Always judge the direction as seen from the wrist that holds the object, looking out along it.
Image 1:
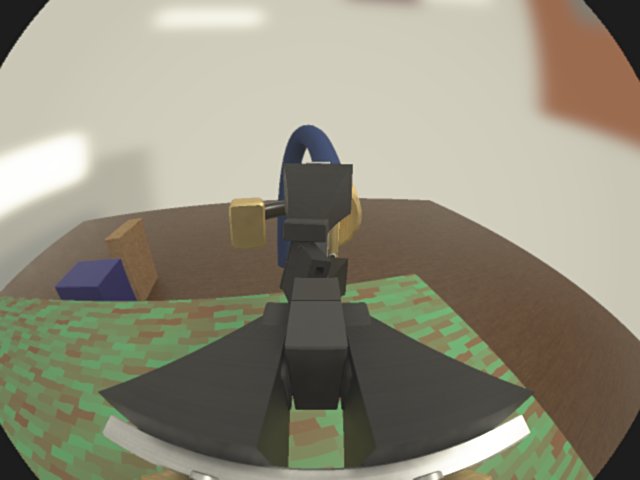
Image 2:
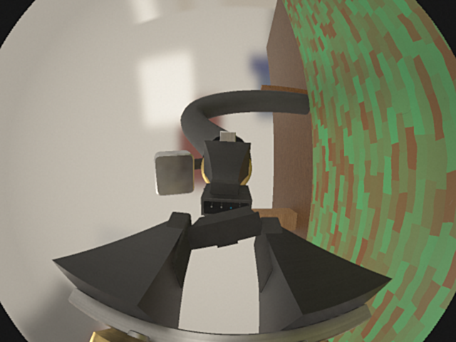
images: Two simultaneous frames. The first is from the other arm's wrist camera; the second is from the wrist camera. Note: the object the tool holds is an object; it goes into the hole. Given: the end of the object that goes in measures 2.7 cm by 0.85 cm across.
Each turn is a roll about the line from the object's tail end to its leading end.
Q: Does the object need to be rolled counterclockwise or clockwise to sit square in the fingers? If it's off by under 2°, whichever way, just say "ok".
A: Clockwise

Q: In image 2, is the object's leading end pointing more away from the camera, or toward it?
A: Away

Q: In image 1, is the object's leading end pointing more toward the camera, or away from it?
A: Toward

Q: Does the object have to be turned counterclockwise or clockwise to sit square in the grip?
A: Clockwise
